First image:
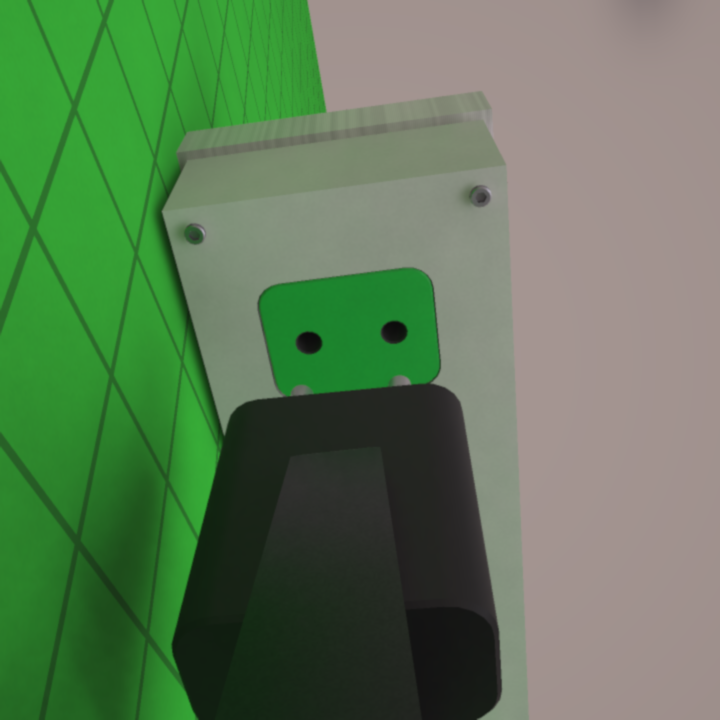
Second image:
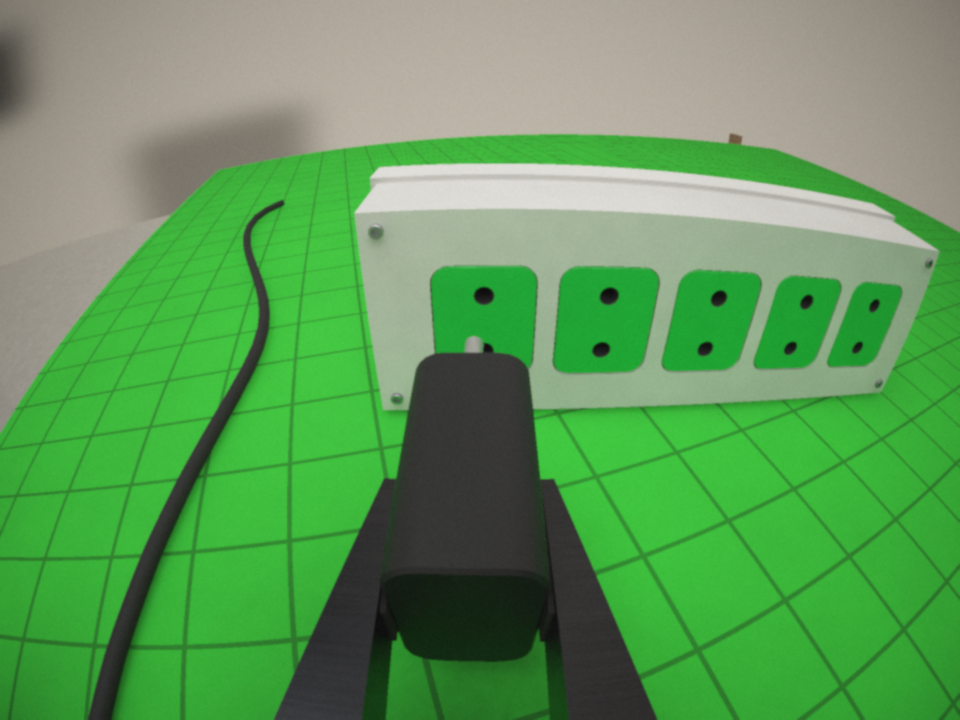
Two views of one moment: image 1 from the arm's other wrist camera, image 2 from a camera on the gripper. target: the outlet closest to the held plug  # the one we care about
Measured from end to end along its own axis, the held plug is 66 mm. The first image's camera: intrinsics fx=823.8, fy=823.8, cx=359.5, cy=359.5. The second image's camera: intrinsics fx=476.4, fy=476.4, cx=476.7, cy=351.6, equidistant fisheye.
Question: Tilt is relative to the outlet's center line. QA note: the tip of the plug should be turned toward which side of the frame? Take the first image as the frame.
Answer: Left

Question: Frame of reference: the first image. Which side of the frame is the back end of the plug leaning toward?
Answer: Left

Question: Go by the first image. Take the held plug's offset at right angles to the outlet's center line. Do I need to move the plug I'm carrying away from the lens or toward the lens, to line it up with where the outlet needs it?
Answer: I need to move it away from the lens.

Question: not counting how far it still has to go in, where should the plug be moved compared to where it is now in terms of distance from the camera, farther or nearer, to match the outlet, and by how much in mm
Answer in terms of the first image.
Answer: farther, 2.8 mm
